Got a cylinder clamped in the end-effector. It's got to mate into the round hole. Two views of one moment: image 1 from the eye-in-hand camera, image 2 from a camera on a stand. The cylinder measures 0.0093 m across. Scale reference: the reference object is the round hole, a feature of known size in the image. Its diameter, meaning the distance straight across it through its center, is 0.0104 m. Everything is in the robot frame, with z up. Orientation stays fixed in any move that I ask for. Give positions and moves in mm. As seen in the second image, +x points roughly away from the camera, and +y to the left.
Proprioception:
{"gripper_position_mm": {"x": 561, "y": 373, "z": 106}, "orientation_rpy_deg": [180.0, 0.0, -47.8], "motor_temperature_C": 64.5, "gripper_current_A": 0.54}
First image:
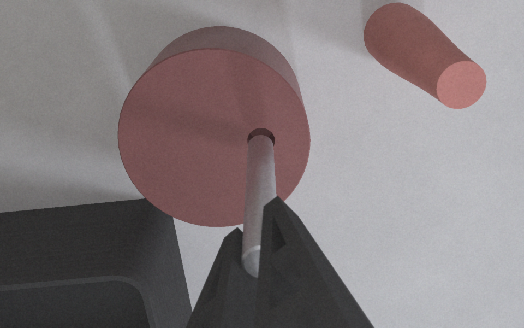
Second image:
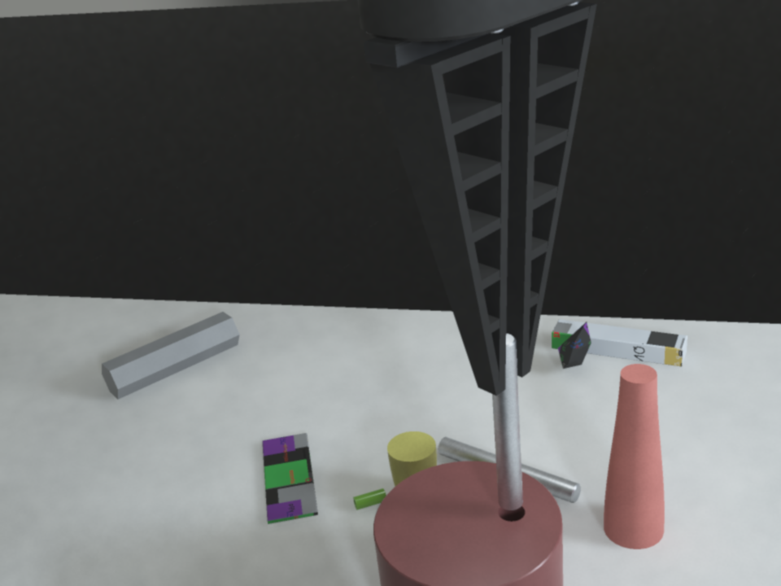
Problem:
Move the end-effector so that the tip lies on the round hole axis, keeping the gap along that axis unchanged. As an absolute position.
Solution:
{"x": 561, "y": 373, "z": 106}
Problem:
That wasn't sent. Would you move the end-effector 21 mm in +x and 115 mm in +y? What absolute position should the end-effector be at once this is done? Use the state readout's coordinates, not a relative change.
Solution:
{"x": 582, "y": 488, "z": 106}
